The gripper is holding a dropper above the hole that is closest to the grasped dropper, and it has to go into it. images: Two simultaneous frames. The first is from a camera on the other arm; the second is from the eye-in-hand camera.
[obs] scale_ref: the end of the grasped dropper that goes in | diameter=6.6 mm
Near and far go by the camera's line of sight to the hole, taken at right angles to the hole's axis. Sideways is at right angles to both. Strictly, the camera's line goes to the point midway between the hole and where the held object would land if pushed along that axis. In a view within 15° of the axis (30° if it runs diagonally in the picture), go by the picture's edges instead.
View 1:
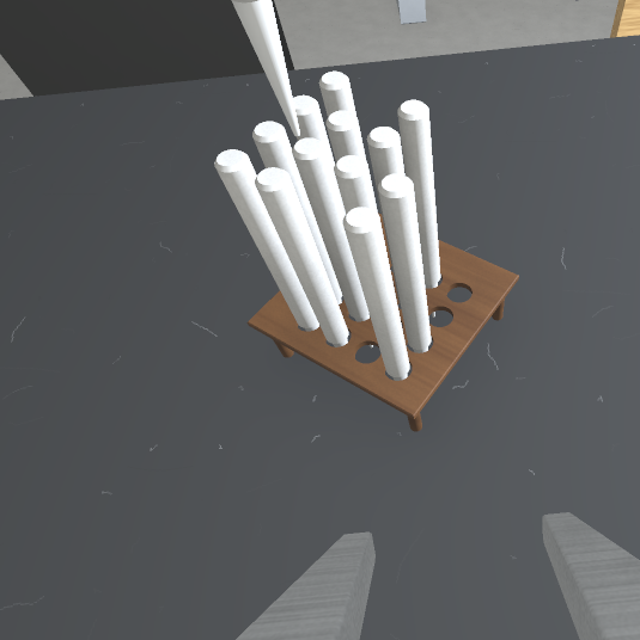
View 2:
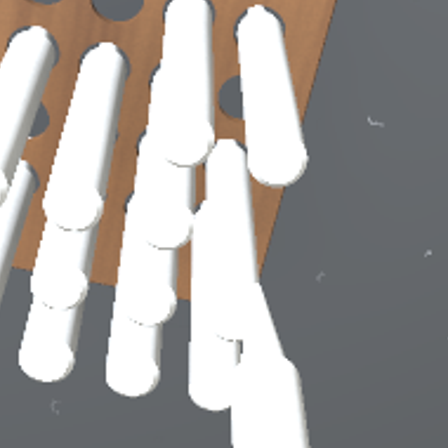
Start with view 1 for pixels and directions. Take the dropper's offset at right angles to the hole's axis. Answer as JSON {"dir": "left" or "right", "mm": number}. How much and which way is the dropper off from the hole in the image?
{"dir": "right", "mm": 0.8}

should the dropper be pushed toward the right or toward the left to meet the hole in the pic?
toward the left
